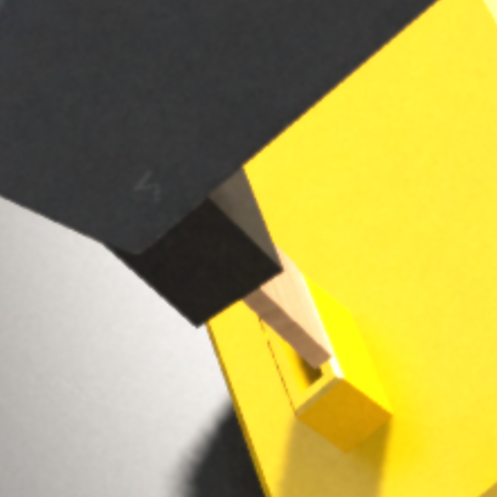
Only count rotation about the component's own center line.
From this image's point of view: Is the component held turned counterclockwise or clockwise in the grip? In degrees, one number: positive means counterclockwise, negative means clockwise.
1
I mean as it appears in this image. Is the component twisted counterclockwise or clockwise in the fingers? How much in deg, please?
1° counterclockwise
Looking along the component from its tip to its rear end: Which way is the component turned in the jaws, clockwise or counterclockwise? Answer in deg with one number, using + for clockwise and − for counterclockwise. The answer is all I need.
1
